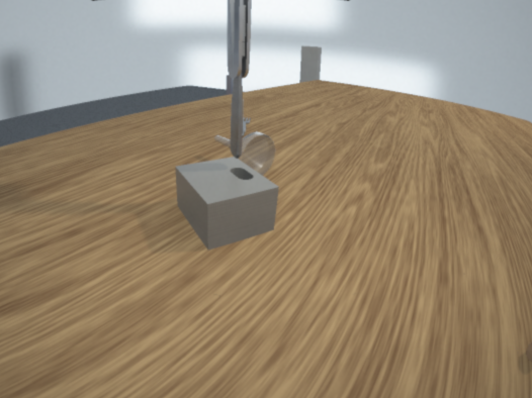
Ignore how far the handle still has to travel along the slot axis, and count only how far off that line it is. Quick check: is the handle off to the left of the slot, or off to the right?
It's off to the left.
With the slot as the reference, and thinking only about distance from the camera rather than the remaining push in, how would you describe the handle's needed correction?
Closer to the camera
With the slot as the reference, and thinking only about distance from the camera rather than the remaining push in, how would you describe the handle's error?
Further from the camera than the target
